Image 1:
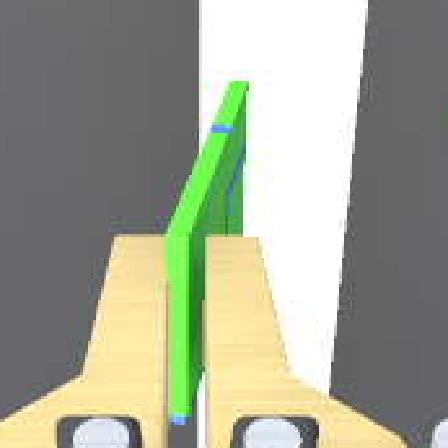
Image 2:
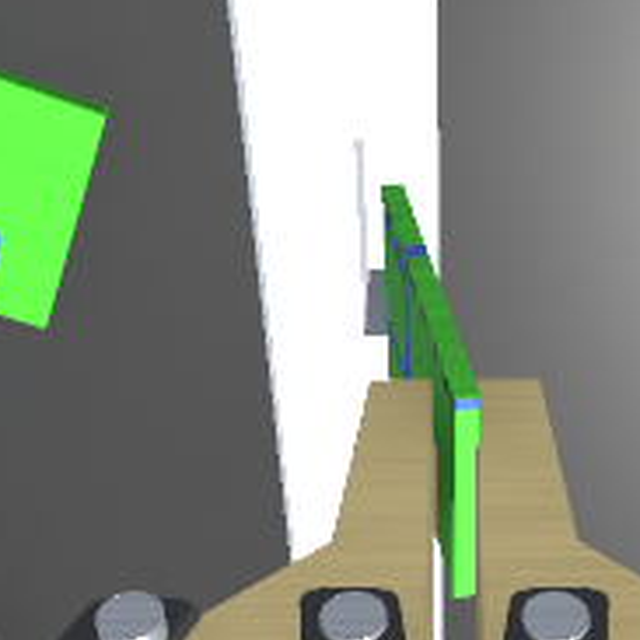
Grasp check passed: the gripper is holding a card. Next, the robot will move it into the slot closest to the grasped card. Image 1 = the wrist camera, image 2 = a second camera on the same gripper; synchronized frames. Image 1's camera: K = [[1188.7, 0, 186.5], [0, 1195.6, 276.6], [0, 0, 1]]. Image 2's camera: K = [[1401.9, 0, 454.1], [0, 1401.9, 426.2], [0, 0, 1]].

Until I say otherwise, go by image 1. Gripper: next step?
Swing the card's rear end 12.5 degrees right, pivoting on its leading end. Move the card 2.5 mm right. Then push it straight in.
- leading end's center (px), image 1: (236, 169)
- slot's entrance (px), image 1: (255, 136)
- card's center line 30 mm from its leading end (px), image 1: (181, 324)
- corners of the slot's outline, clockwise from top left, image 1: (246, 45), (271, 45), (263, 218), (240, 218)
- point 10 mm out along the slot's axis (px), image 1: (259, 180)
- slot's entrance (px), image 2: (373, 242)
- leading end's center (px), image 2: (395, 284)
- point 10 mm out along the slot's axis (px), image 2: (368, 298)
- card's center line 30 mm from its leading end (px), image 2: (461, 488)
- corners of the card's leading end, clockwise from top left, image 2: (381, 184), (402, 181), (407, 373), (388, 376)
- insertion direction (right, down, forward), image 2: [0.00, -0.66, 0.75]
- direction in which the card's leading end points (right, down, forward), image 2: [-0.22, -0.66, 0.72]
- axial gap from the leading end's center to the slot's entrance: 7.6 mm
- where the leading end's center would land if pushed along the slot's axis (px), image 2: (397, 241)
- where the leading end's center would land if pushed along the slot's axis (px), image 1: (234, 136)
